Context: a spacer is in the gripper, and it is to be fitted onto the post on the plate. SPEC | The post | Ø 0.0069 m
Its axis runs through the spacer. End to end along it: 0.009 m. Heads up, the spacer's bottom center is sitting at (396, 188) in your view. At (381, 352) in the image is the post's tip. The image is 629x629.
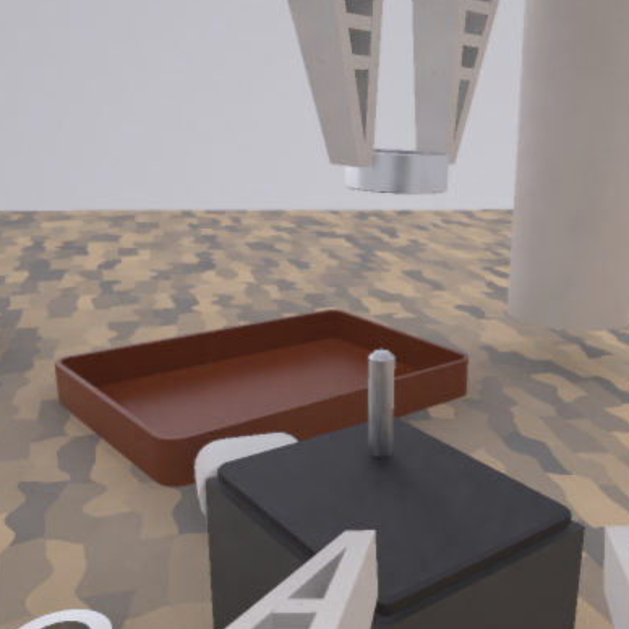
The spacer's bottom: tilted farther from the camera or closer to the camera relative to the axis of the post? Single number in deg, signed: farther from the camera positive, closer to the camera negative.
0
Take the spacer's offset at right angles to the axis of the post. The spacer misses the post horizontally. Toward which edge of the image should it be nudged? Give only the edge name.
left
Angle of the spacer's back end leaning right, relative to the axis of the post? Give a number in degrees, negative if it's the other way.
0
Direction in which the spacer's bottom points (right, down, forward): [-0.06, 0.96, 0.28]
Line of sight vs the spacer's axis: 84°
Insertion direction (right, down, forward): [-0.05, 0.96, 0.29]
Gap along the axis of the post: 43.1 mm
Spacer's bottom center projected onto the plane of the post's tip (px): (393, 352)
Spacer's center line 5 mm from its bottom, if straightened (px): (396, 167)
